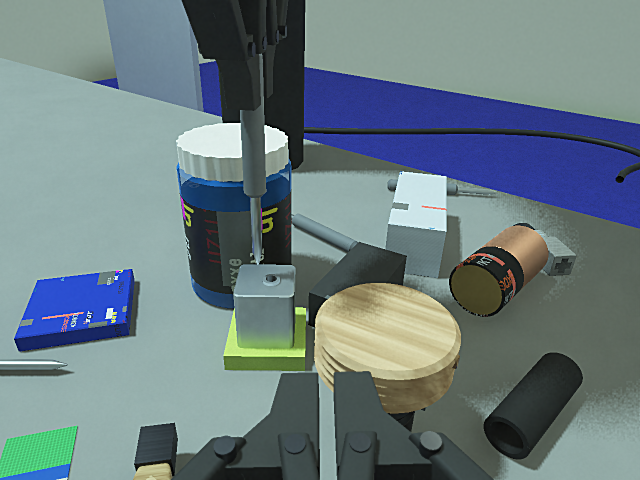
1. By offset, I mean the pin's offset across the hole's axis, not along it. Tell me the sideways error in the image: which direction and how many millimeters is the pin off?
Left, 6.0 mm

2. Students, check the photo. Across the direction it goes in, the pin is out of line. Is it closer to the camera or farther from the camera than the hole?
Farther

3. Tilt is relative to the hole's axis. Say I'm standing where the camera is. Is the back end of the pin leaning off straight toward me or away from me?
Away
